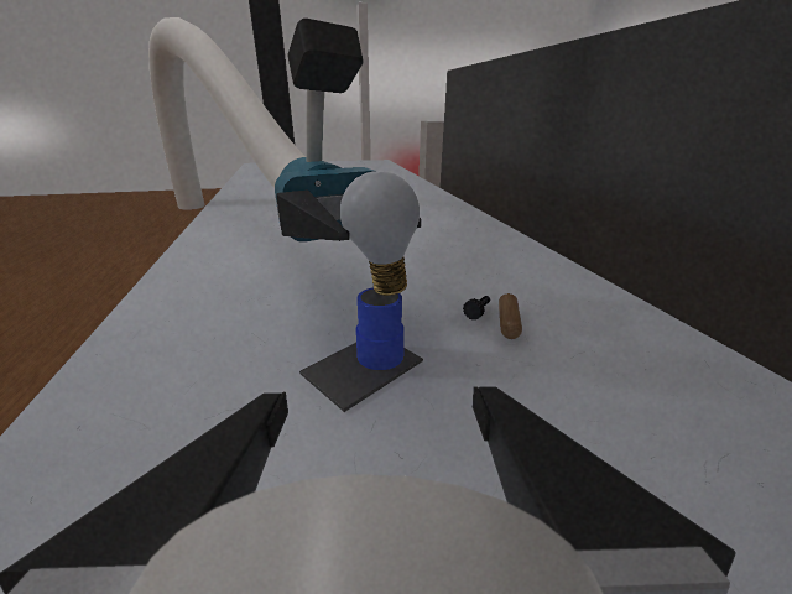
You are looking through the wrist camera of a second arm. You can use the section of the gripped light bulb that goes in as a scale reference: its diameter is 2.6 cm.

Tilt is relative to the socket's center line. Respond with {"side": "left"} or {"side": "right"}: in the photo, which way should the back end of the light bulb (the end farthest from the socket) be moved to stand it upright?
{"side": "right"}

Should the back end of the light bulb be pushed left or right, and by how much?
Right, 7°

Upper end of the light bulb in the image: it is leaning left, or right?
left

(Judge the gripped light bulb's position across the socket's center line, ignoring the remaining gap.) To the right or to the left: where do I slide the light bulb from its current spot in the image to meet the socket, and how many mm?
To the left, 8.0 mm

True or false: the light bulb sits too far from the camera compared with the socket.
True

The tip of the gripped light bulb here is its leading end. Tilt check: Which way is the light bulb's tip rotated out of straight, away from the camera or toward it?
The tip is rotated 4° away from the camera.
